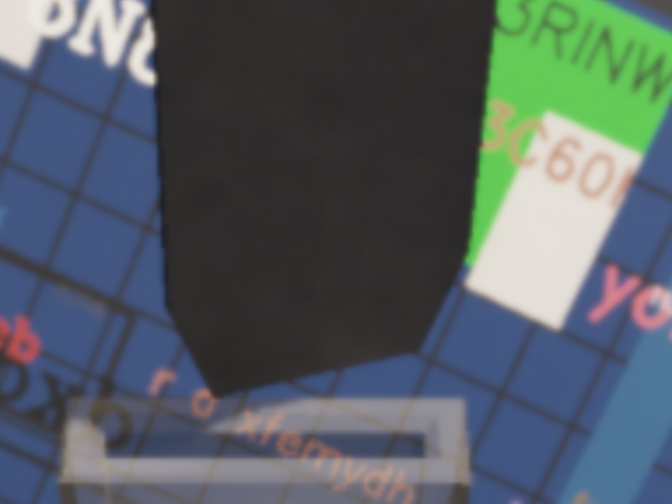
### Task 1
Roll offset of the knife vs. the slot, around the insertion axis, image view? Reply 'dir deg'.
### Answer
ccw 19

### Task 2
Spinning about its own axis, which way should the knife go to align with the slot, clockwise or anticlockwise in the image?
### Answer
It should go clockwise.

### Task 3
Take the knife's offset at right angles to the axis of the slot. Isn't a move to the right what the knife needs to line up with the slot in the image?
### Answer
No

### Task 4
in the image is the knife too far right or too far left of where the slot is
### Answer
too far right

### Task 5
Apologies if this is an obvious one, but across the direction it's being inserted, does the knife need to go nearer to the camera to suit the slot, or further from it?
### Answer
nearer

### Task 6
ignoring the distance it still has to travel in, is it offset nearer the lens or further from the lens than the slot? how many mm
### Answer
further from the lens, 3.6 mm

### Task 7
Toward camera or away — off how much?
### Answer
3.6 mm away from the camera.
